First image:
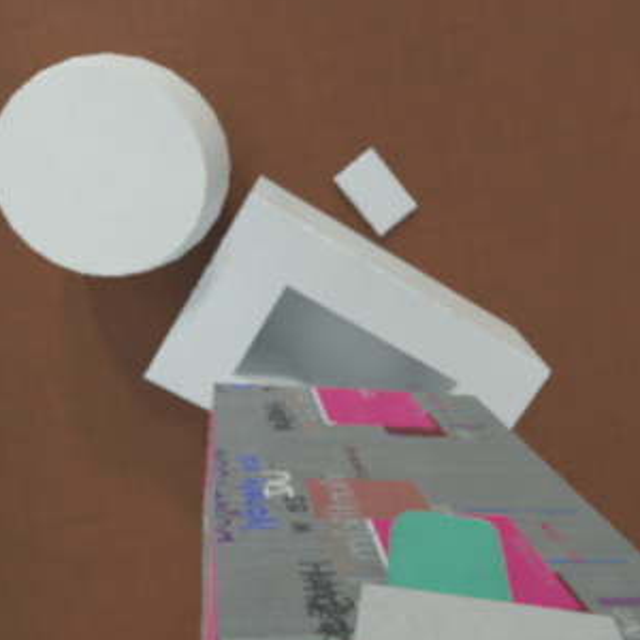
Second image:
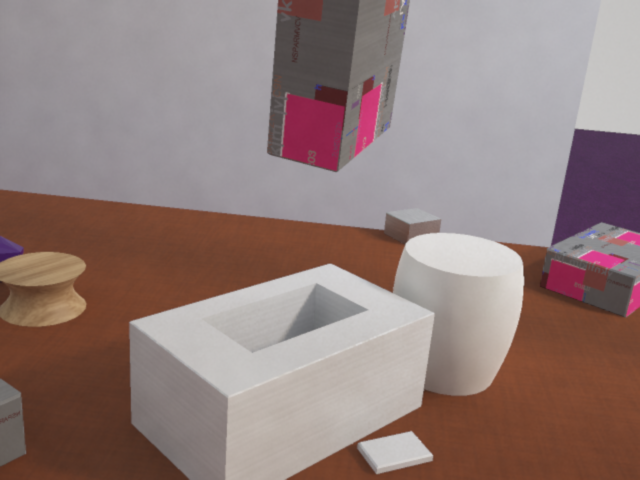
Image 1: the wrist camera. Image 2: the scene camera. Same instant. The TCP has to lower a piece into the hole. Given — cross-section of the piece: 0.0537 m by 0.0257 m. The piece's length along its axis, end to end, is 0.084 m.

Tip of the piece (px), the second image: (332, 141)
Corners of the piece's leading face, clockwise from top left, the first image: (217, 385), (469, 397), (453, 502), (208, 499)

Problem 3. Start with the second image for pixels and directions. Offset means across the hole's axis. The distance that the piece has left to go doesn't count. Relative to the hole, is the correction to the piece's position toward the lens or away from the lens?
Toward the lens

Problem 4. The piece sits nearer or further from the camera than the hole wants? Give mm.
Further, 1.2 mm.
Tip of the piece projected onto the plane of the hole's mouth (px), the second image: (318, 314)

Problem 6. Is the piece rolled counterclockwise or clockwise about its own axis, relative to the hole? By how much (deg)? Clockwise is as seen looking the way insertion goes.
Counterclockwise, 24°

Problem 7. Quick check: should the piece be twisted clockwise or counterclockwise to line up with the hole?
clockwise

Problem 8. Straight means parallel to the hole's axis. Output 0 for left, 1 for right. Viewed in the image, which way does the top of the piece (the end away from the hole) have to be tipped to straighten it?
0
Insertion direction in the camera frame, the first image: [-0.11, -0.29, 0.95]
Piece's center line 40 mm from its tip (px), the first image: (382, 540)
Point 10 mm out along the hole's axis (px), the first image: (349, 391)

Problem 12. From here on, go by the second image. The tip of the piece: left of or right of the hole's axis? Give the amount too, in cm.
Right, 1.18 cm
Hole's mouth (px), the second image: (287, 314)

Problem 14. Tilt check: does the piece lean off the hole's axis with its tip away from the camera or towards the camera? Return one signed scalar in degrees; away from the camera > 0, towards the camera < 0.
+8

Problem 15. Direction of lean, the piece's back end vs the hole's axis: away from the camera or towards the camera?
Towards
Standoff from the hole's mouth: 6.94 cm
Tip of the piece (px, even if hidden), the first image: (342, 447)
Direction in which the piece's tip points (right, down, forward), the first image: [-0.24, -0.22, 0.95]
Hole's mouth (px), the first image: (347, 379)
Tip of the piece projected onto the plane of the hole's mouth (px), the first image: (332, 343)

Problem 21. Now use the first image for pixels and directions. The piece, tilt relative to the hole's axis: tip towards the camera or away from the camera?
Away
